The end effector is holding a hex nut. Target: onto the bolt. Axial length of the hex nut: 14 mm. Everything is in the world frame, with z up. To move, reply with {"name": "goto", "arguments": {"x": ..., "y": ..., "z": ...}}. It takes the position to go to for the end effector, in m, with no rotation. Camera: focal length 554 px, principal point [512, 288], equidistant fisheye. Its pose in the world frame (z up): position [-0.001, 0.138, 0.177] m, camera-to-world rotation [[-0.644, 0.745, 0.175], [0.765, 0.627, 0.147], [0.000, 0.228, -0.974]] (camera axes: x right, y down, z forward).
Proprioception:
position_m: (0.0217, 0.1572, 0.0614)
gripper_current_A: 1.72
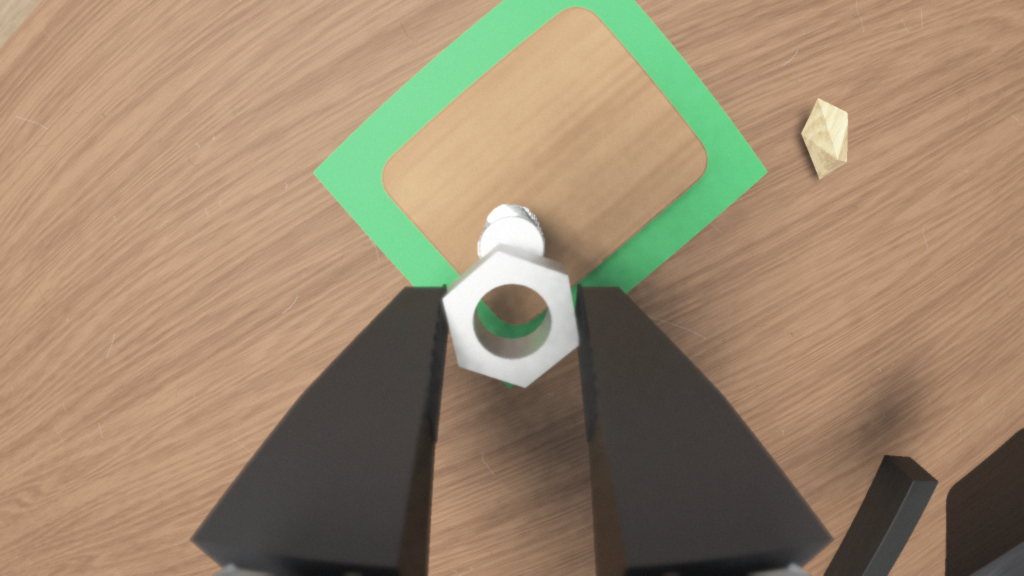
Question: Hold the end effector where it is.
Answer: {"name": "goto", "arguments": {"x": 0.0217, "y": 0.1572, "z": 0.0614}}

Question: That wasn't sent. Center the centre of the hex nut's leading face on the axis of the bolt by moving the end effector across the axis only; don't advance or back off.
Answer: {"name": "goto", "arguments": {"x": 0.0125, "y": 0.1494, "z": 0.0614}}
